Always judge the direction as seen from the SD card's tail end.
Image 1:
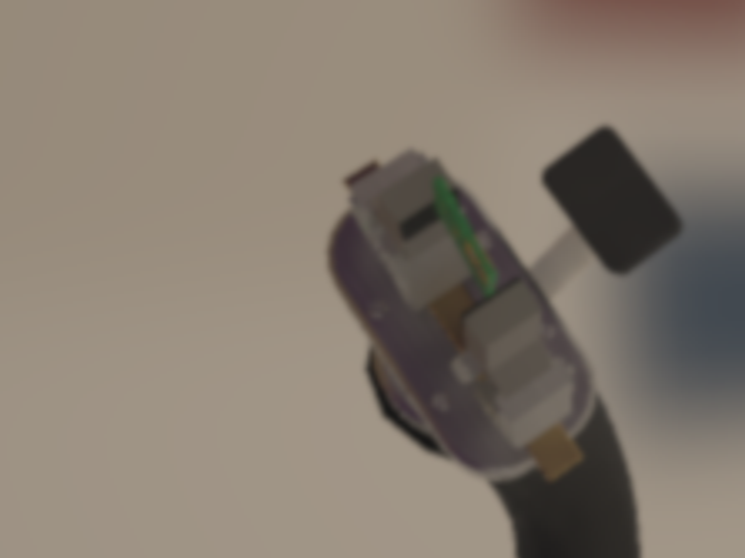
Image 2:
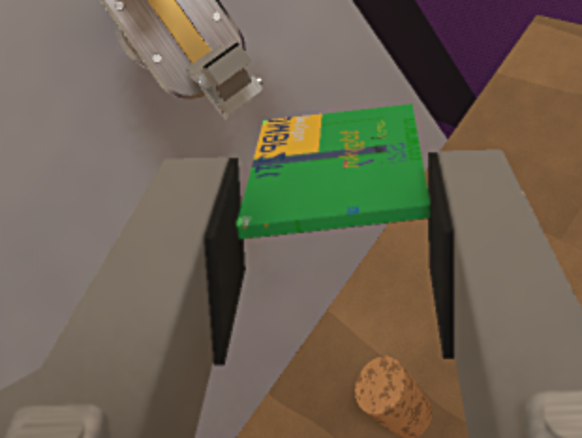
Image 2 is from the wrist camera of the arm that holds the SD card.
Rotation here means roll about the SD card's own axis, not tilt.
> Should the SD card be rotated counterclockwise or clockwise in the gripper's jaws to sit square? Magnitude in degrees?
5° clockwise
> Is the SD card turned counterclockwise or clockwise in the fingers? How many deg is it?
5° counterclockwise
